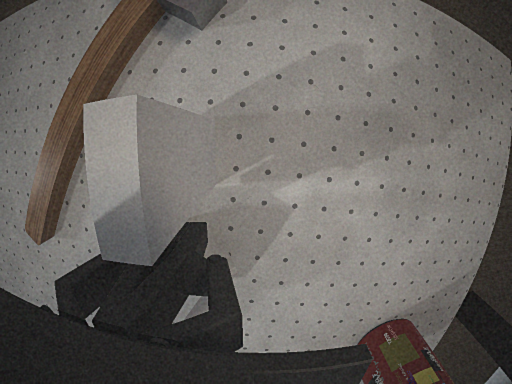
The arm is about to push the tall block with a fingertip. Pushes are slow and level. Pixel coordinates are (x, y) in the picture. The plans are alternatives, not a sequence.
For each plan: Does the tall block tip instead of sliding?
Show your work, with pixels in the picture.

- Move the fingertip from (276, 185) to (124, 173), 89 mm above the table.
Center of mass: (177, 161)
The push is 89 mm up, and the edge of the base is 9 mm past the center of mass.
Tipping takes table friction over about 0.1, and most tables have more.
Answer: Yes

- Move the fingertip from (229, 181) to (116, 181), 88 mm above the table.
Center of mass: (177, 161)
The push is 88 mm up, and the edge of the base is 9 mm past the center of mass.
Tipping takes table friction over about 0.1, and most tables have more.
Answer: Yes
